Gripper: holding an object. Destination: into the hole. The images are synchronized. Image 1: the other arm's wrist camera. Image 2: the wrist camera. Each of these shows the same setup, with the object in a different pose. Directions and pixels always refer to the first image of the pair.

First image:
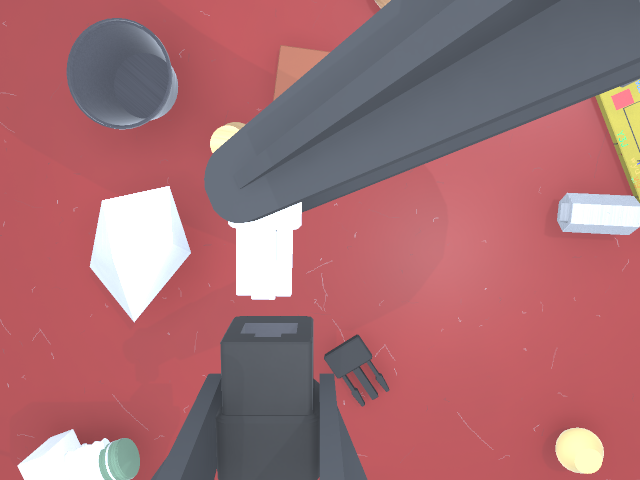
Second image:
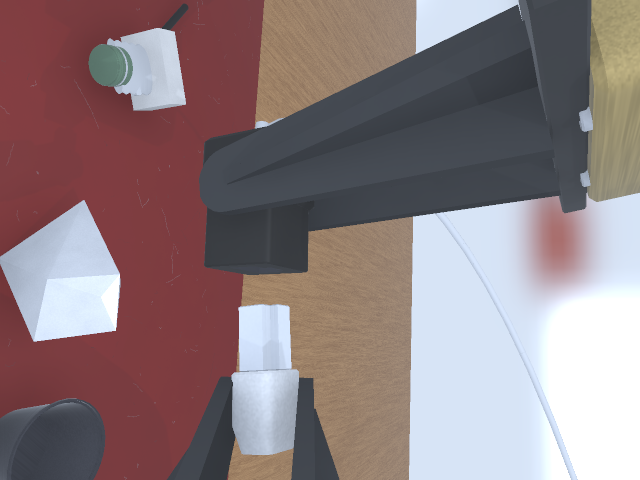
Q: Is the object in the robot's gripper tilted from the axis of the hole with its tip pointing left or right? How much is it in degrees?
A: Left, 2 deg

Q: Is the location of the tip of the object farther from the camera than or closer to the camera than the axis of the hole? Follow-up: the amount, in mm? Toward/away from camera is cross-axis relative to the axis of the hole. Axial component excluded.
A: Closer, 1.8 mm

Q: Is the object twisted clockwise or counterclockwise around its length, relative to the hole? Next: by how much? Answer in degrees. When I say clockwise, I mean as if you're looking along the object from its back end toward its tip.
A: Counterclockwise, 2 deg

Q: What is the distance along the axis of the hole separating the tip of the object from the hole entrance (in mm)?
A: 9.1 mm

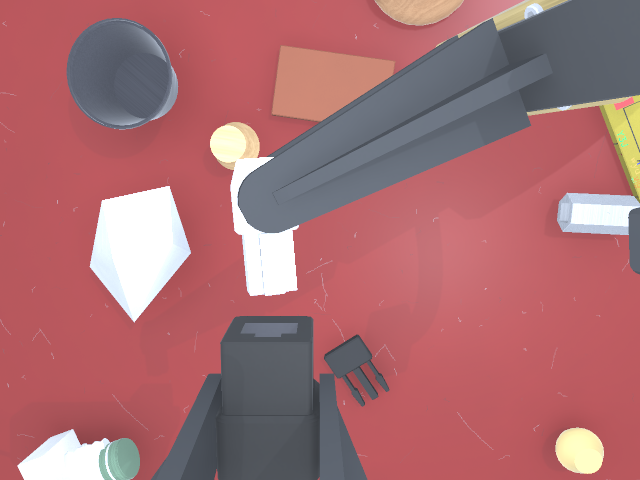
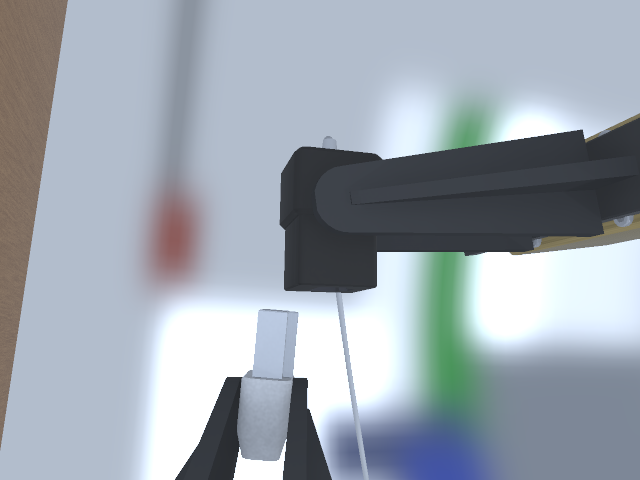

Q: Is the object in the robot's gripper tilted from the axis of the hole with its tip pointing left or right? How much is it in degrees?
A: Right, 4 deg

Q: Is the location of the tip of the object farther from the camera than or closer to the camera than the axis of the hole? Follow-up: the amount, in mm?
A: Farther, 12.8 mm

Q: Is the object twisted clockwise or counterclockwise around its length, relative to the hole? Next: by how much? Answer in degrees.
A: Counterclockwise, 14 deg

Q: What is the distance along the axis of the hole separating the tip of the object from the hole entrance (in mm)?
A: 5.3 mm

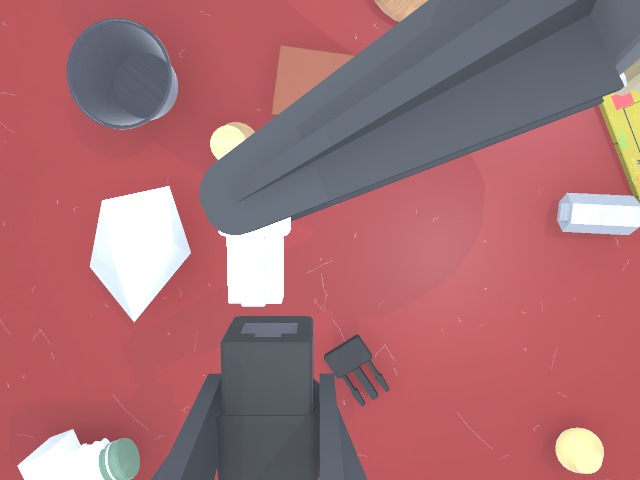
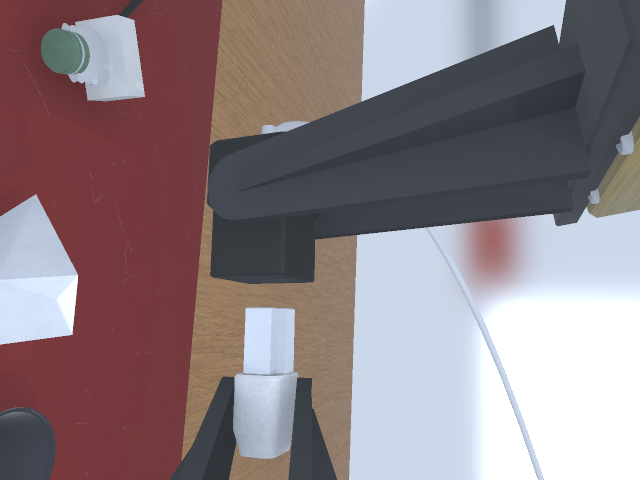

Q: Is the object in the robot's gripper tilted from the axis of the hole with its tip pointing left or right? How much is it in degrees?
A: 0 deg

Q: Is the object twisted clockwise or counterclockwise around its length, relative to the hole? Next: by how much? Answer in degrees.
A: Clockwise, 1 deg

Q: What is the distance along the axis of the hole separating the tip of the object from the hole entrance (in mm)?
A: 6.6 mm

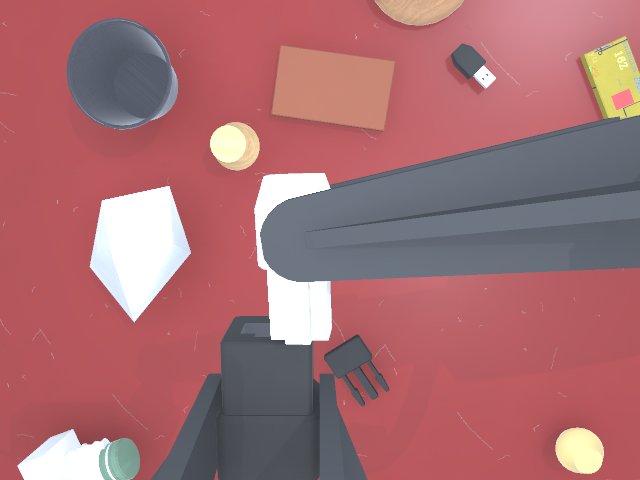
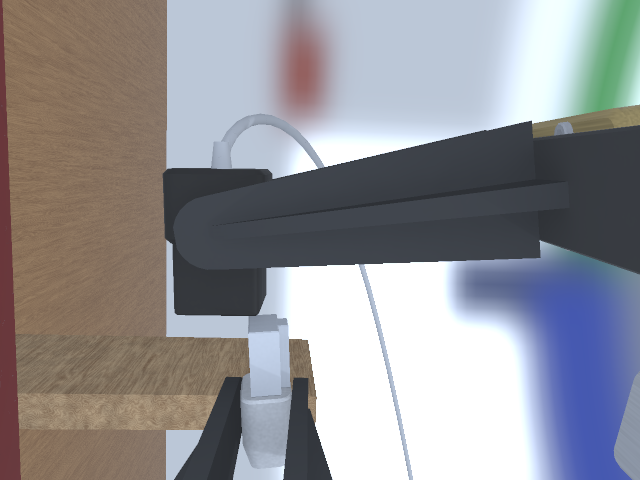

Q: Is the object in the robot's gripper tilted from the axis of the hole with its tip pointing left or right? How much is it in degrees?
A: Right, 2 deg

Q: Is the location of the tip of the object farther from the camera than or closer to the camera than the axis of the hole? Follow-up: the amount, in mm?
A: Closer, 10.7 mm

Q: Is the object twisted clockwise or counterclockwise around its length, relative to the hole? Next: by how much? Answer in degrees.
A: Clockwise, 7 deg

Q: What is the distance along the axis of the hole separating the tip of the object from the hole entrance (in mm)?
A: 2.0 mm

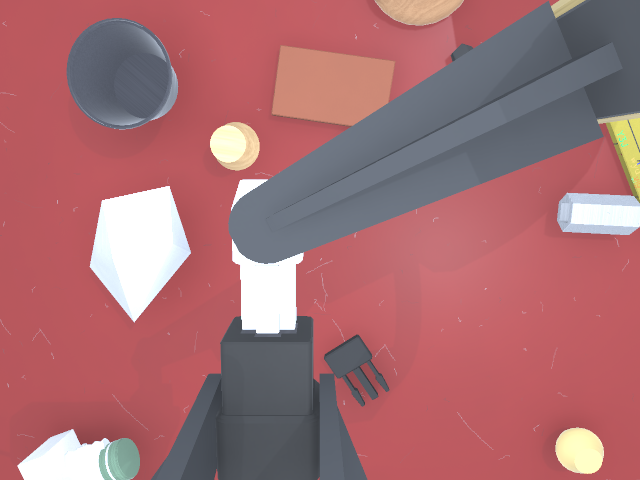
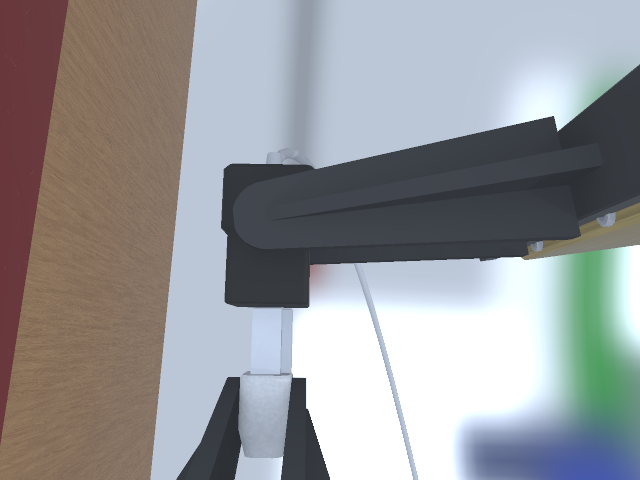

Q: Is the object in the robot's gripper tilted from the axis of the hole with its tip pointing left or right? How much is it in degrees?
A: 0 deg

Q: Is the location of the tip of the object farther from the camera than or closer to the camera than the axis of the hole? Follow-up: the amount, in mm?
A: 0.0 mm

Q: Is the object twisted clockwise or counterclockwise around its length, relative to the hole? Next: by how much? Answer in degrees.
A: 0 deg

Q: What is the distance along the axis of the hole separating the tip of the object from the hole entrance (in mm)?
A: 0.6 mm

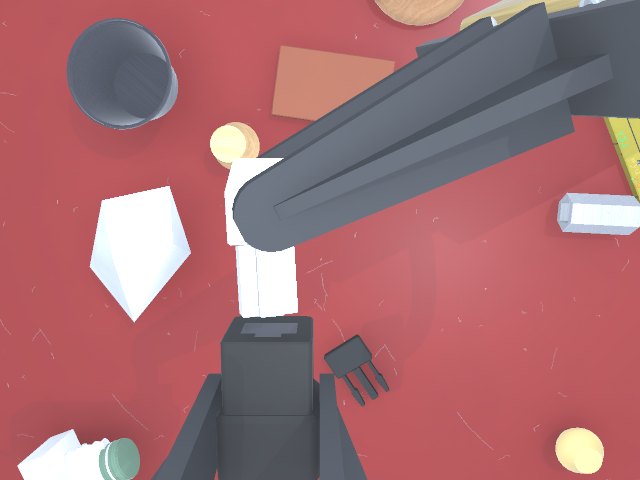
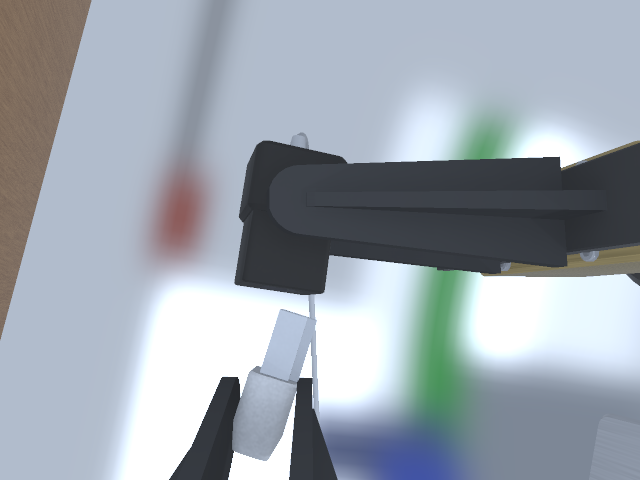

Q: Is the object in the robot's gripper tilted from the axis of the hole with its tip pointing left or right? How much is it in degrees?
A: Right, 2 deg

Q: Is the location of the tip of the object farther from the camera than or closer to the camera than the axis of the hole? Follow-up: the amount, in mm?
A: Closer, 5.2 mm

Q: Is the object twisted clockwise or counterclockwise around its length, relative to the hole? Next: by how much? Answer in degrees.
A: Counterclockwise, 15 deg

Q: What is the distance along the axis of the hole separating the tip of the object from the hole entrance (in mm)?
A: 5.0 mm
